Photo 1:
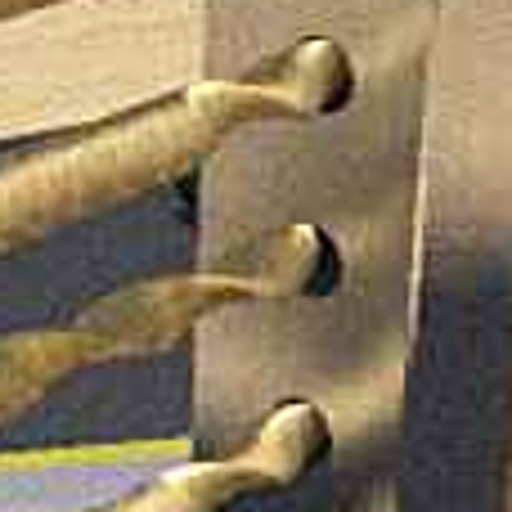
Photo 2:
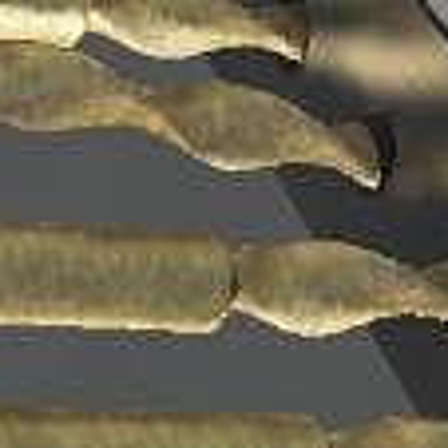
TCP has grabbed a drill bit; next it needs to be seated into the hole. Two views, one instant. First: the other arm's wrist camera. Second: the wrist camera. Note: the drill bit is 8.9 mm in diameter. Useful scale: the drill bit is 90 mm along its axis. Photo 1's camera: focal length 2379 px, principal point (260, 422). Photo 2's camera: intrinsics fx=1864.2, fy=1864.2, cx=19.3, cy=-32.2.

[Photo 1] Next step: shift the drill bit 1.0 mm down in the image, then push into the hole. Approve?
Not yet. Tilt the drill bit's tail end 3° down in the image and 6° toward the camera, pivoting on its leading end. Then make that move, and slide it straight in.
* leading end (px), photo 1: (302, 255)
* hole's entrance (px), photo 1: (309, 260)
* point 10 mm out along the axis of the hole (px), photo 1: (263, 284)
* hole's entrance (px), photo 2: (371, 151)
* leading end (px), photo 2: (364, 154)
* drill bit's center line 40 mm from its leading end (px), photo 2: (24, 83)
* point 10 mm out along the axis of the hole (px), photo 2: (288, 144)
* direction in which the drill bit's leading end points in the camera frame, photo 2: [0.90, 0.21, 0.38]
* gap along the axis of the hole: 1.4 mm
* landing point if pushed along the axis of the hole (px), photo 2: (376, 155)
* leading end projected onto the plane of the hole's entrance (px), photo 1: (308, 252)
